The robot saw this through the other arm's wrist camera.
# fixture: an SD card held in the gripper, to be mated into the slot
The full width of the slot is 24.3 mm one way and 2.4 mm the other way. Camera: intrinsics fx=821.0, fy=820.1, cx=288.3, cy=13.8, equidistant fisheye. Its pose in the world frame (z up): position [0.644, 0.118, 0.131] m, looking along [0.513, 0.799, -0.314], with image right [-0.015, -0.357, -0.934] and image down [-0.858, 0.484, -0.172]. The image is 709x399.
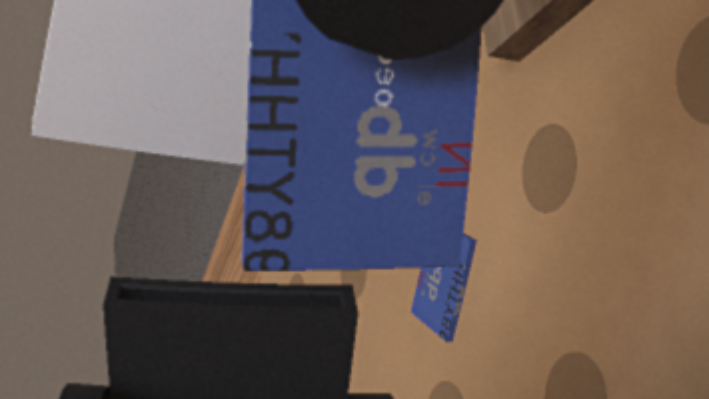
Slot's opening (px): (231, 296)
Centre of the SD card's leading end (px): (352, 266)
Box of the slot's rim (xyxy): [119, 285, 342, 305]
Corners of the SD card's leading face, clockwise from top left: (241, 264), (453, 259), (459, 266), (242, 271)
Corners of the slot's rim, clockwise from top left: (122, 285), (340, 292), (342, 305), (119, 297)
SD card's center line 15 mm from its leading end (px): (361, 135)
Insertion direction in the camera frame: [-0.05, 0.96, 0.27]
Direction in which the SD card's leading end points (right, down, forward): [-0.05, 0.99, 0.10]
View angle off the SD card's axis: 67°
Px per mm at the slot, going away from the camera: 5.3
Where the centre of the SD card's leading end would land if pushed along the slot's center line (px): (349, 296)

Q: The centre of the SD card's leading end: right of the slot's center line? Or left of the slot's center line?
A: Right

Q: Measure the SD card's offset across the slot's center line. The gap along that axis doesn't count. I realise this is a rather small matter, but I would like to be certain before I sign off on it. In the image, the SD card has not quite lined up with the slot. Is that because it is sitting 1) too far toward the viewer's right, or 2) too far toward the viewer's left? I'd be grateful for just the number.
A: 1

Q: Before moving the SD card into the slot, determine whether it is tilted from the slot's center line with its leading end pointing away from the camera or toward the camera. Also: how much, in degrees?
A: Toward, 10°

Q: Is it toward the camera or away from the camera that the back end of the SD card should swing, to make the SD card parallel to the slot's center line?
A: Toward

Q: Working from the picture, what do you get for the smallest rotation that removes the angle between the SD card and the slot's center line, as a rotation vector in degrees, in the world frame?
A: [0, -3, -10]

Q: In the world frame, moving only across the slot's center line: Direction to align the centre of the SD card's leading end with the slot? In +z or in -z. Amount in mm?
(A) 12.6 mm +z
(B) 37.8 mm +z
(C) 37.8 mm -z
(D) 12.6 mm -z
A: A

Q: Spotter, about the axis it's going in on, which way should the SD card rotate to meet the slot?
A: Clockwise

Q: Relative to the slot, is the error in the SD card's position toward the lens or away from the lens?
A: Away from the lens

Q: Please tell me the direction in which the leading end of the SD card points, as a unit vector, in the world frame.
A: [-0.80, 0.58, -0.16]

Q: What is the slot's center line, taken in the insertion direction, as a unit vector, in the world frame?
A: [-0.68, 0.70, -0.20]
